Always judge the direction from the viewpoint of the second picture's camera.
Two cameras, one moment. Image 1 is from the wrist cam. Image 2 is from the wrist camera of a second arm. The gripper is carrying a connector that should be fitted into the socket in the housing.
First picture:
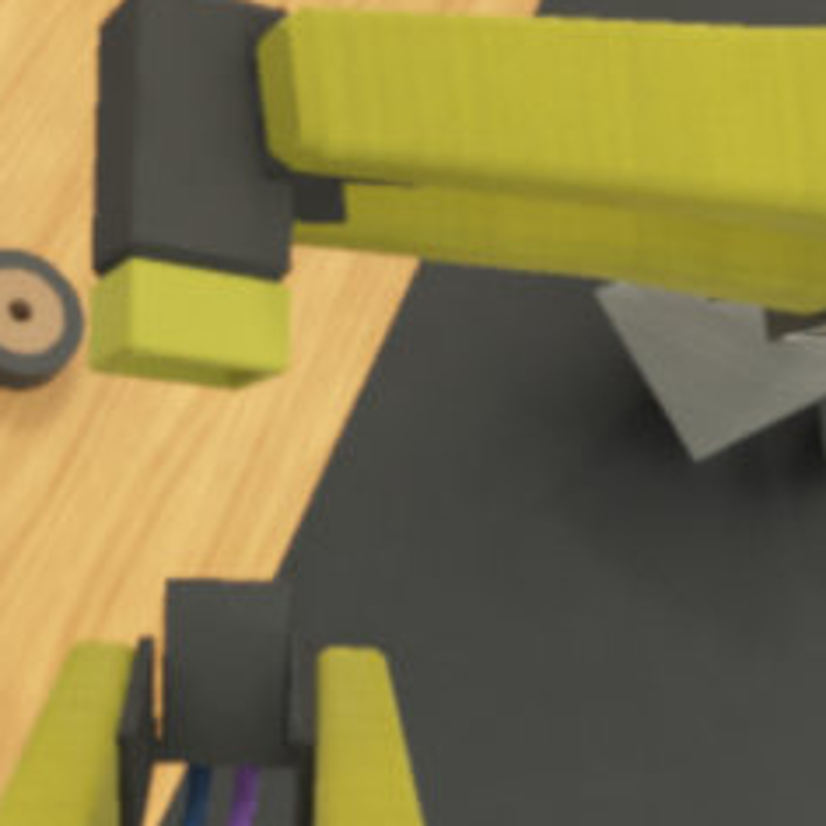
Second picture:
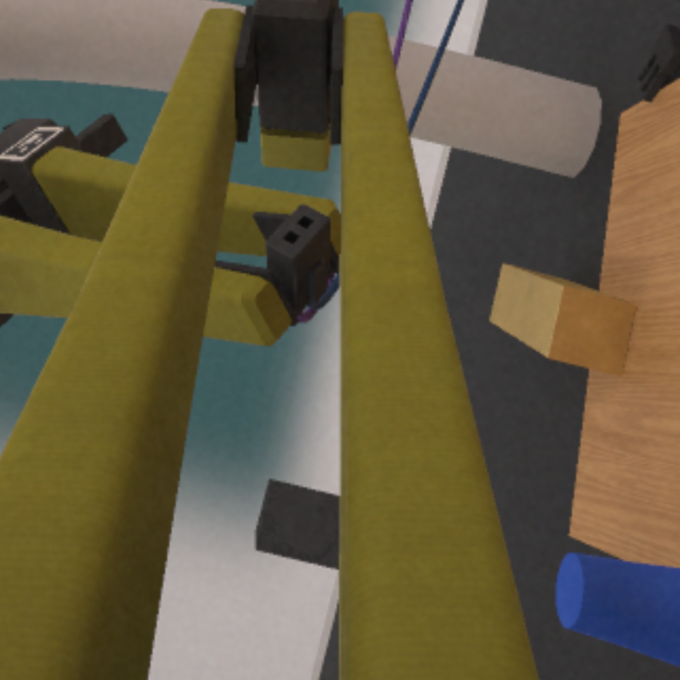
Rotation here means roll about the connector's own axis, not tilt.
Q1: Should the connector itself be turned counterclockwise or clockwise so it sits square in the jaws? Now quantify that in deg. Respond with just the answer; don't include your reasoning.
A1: 0 degrees
